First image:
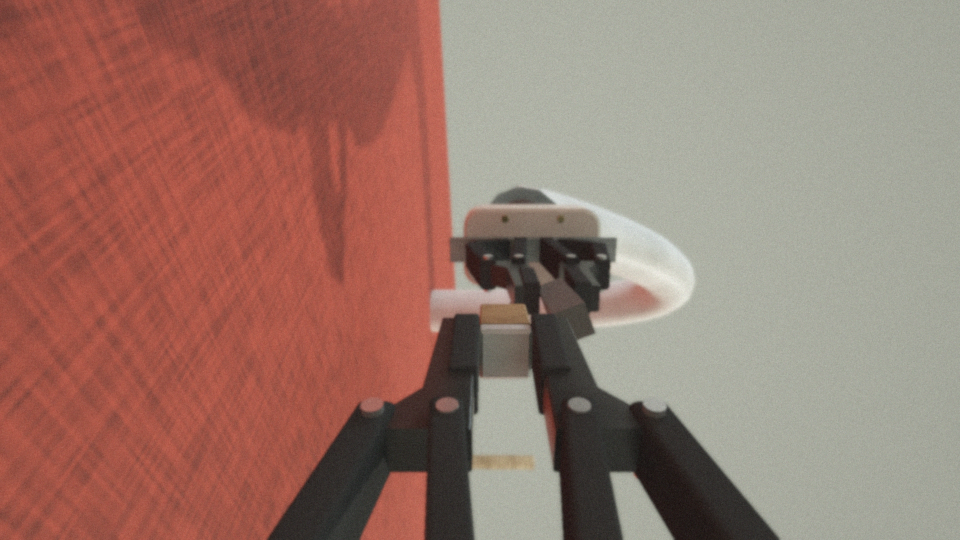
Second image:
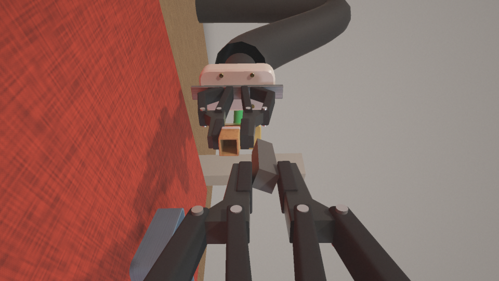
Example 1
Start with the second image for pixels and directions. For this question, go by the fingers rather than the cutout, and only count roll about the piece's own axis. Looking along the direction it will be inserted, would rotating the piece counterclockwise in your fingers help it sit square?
Yes
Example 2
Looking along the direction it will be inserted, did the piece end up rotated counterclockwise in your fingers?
No
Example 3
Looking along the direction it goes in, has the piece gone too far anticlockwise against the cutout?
No
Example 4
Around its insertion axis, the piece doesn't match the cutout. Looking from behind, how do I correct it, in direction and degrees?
Counter-clockwise by 20.9°
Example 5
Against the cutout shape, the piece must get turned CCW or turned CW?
CCW
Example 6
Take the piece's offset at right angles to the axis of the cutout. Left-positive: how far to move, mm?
23.5 mm
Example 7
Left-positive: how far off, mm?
-23.5 mm
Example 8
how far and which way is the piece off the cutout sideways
23.5 mm right
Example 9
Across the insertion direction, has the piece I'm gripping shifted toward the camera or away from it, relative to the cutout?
It has shifted toward the camera.
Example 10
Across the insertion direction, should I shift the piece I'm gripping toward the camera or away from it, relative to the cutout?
I should shift it away from the camera.
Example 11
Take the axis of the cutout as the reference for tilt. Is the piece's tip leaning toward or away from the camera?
It's leaning away from the camera.
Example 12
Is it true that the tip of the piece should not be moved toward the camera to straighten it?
No
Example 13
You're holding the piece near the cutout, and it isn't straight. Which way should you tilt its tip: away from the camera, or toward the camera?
toward
